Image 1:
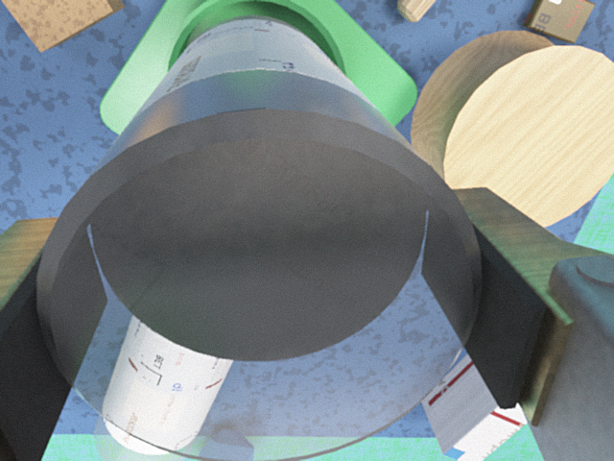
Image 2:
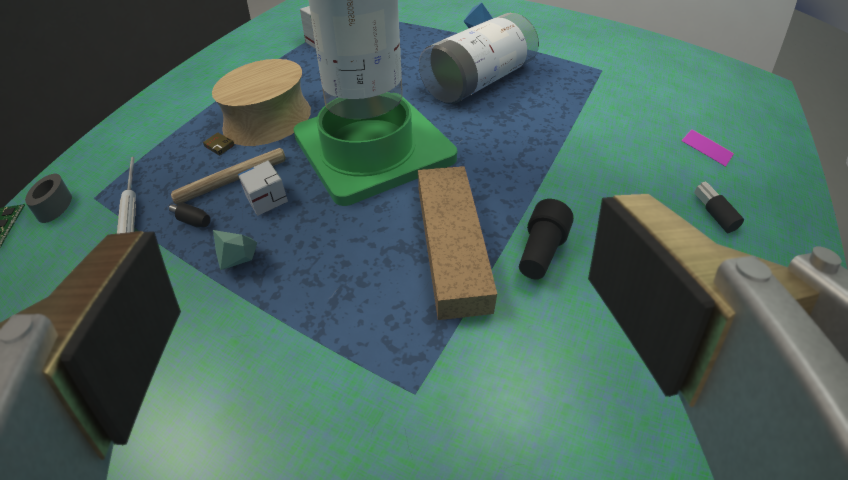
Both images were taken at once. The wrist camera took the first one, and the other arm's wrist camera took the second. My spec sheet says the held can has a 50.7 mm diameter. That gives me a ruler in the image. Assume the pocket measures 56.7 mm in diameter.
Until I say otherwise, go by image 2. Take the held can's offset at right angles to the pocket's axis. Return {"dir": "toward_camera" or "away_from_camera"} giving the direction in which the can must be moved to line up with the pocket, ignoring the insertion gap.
{"dir": "away_from_camera"}

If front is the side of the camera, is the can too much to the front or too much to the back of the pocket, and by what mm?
Too much to the front, 0.7 mm.

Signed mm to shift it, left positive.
1.3 mm

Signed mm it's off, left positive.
-1.3 mm

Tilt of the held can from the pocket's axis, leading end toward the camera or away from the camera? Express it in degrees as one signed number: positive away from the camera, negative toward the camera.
0
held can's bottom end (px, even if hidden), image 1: [255, 103]
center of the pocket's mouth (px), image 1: [259, 94]
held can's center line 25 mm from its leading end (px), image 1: [257, 126]
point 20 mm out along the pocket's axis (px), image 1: [260, 109]
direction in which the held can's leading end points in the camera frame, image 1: [-0.12, -0.49, 0.86]
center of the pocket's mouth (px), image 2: [363, 114]
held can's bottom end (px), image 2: [363, 99]
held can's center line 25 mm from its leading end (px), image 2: [360, 65]
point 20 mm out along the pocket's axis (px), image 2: [360, 88]
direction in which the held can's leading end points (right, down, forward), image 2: [0.02, 0.67, 0.74]
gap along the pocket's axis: 11.8 mm
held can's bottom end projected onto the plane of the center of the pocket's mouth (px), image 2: [365, 114]
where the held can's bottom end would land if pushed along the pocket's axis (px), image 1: [254, 94]

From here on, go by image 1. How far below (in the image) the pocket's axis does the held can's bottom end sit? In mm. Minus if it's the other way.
0.0
